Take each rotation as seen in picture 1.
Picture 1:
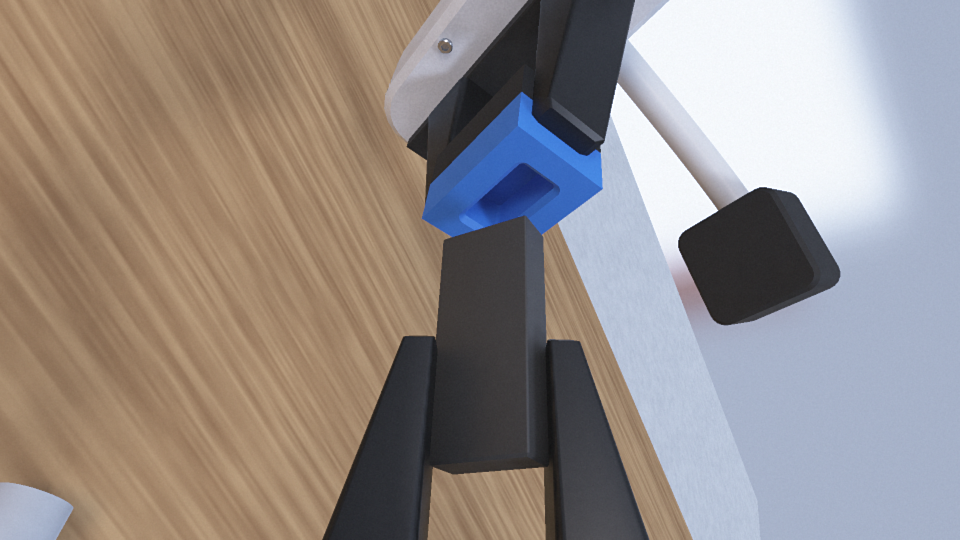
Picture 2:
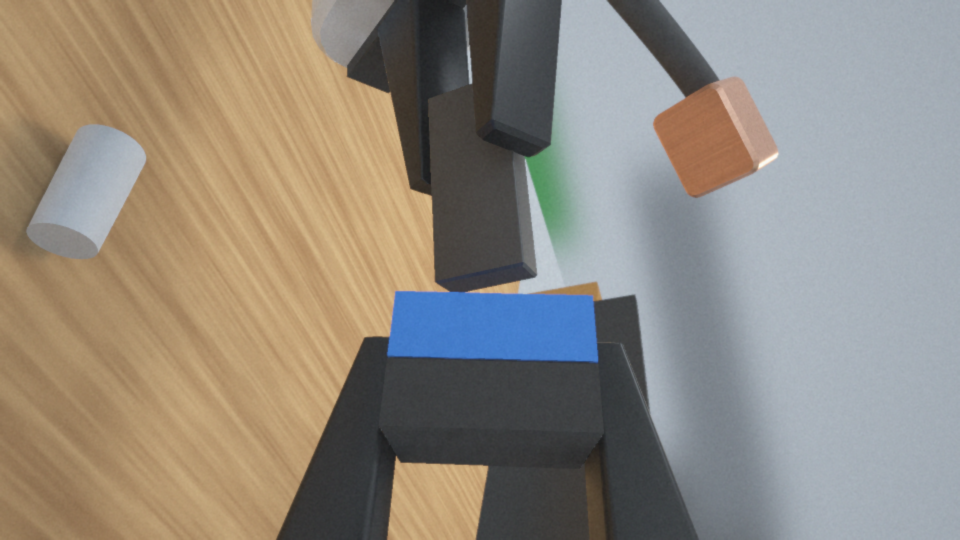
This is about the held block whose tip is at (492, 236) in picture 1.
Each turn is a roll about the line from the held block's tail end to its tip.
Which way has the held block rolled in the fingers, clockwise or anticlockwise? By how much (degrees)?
Anticlockwise, 29°

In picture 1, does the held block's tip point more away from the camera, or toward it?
Away
